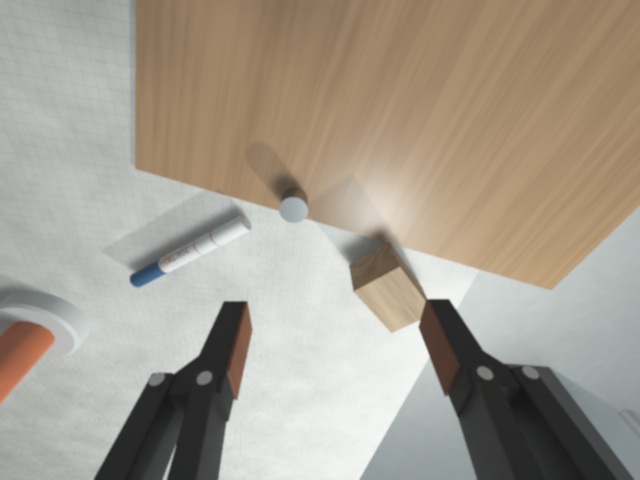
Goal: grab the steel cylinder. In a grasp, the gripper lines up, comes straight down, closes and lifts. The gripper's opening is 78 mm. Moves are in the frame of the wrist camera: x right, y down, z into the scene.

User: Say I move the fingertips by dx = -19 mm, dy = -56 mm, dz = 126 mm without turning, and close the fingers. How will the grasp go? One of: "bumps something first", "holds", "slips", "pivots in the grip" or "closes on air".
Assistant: holds

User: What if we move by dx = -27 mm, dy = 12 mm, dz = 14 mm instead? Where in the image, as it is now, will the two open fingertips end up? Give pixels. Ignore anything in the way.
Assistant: (204, 332) and (359, 330)

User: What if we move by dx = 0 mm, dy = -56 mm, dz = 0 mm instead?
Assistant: (250, 191) and (421, 190)
